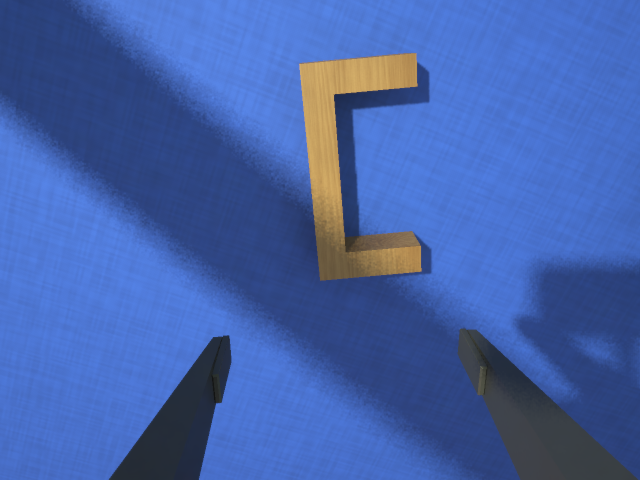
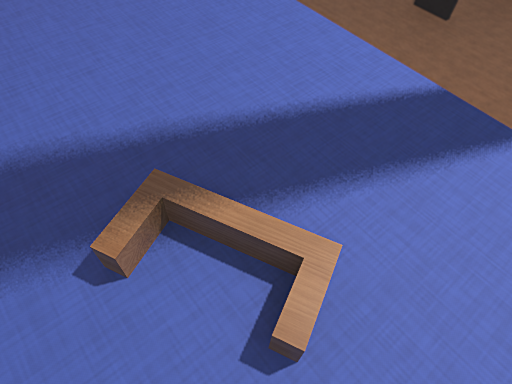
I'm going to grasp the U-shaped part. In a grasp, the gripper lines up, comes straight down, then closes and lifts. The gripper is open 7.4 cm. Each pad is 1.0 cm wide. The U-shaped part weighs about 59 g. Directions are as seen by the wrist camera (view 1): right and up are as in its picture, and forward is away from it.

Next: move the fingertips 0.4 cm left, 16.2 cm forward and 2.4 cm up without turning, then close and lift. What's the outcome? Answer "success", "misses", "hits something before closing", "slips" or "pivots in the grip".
hits something before closing

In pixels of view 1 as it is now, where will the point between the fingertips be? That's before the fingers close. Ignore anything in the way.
[326, 255]

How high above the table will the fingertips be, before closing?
1.0 cm
